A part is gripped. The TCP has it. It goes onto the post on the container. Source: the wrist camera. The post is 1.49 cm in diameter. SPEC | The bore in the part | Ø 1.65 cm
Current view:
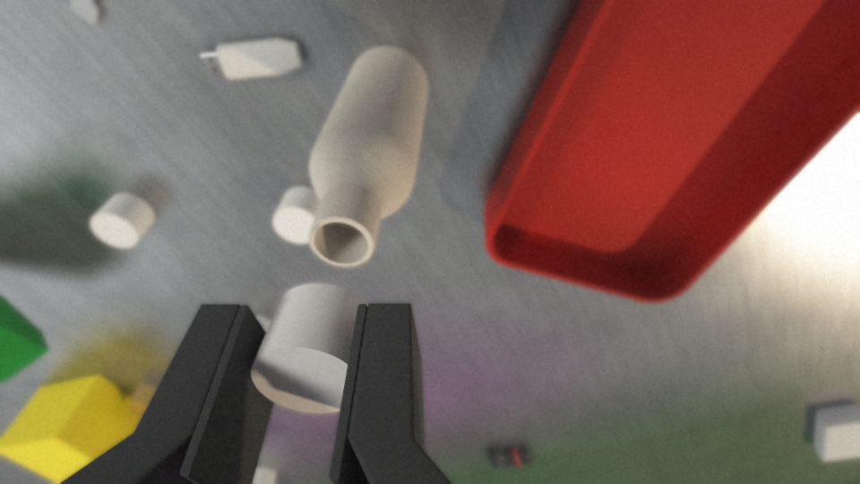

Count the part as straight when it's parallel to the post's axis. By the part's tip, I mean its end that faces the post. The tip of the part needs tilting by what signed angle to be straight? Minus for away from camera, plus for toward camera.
+2°
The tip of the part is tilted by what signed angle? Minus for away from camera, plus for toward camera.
-2°
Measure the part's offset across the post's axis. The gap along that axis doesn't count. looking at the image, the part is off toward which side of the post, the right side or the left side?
the right side
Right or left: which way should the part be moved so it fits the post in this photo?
left
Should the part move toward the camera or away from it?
toward
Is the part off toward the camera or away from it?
away
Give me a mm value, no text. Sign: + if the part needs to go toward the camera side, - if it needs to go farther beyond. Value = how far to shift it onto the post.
3.2
